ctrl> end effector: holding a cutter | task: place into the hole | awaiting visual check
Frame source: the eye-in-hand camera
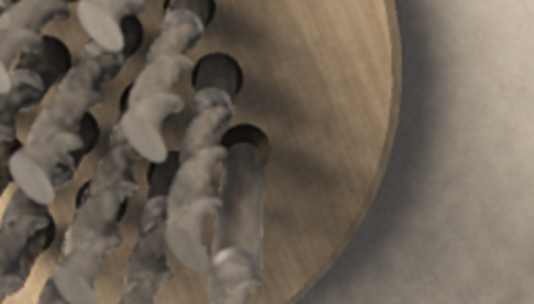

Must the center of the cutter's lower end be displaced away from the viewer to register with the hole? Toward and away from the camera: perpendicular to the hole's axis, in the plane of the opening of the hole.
Yes
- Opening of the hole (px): (244, 149)
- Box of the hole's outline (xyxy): [218, 123, 270, 174]
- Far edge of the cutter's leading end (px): (242, 177)
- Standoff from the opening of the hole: 6.1 mm
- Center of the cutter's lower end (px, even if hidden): (243, 161)
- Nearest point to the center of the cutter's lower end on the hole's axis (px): (243, 167)
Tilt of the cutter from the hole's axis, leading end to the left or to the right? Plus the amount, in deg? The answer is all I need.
0°
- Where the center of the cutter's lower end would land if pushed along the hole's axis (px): (244, 143)
